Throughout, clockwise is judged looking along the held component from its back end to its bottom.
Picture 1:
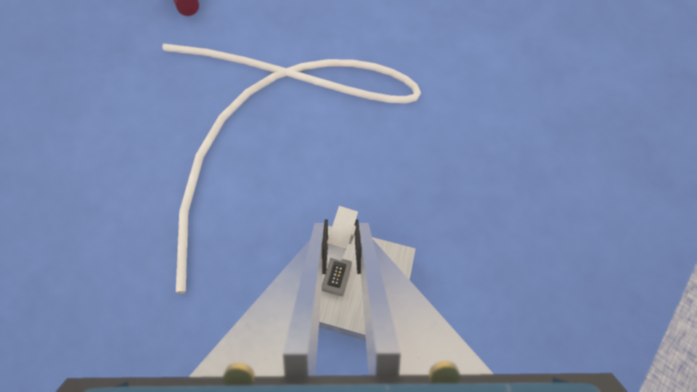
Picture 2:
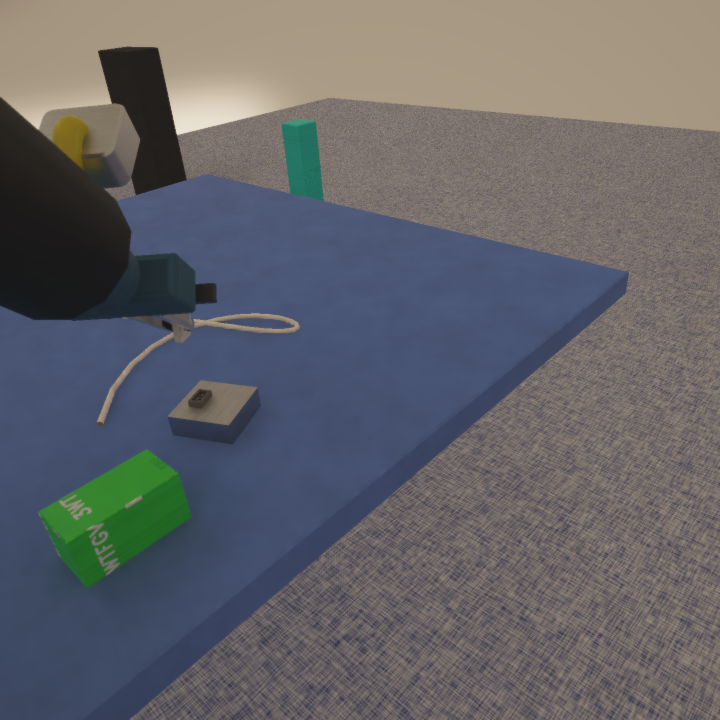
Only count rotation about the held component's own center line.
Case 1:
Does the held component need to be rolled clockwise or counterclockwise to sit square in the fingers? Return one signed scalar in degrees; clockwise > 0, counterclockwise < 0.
-17
